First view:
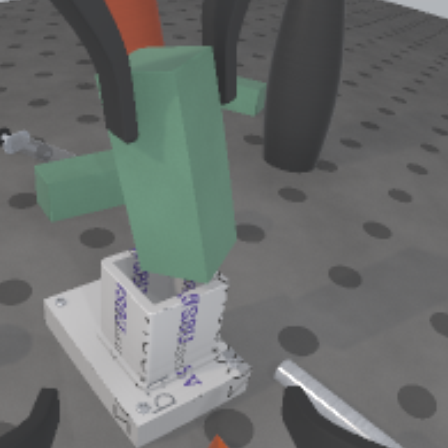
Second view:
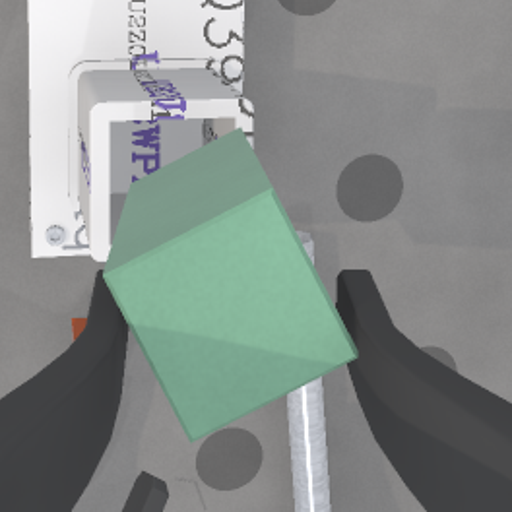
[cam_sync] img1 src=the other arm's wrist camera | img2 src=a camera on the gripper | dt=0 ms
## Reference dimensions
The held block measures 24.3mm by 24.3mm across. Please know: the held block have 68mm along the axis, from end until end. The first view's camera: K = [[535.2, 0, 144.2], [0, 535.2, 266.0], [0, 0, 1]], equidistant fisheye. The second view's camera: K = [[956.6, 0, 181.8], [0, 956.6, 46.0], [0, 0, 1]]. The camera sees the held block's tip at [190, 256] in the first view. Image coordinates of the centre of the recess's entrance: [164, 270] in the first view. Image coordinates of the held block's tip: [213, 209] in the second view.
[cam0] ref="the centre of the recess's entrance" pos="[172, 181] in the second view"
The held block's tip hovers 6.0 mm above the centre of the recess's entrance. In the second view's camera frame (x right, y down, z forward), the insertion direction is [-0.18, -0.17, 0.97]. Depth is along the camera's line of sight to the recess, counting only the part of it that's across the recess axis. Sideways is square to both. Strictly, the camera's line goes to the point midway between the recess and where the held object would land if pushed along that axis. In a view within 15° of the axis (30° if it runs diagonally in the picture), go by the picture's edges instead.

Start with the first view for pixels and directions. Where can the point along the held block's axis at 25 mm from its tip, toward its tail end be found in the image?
[179, 192]

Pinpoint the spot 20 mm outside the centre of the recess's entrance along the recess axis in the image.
[168, 221]

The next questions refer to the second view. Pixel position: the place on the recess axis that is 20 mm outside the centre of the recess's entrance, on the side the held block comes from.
[191, 214]

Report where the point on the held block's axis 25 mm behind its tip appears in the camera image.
[218, 238]

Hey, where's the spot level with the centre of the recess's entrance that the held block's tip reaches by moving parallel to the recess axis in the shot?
[207, 199]

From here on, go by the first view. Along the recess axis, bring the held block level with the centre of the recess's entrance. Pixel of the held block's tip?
[188, 270]

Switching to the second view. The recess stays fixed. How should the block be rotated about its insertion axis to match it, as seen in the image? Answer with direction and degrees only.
clockwise 27 degrees

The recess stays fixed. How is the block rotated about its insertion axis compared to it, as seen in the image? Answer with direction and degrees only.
counterclockwise 27 degrees

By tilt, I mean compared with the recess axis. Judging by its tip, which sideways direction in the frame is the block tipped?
Right

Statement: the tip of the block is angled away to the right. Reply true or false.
true

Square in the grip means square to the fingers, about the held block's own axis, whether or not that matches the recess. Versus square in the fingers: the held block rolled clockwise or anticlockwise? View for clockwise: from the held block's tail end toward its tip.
anticlockwise

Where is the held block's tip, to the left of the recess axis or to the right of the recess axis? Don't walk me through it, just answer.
right

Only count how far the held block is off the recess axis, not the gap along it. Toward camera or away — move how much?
7.3 mm toward the camera.

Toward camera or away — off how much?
7.3 mm away from the camera.

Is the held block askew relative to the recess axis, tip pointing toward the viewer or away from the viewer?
away
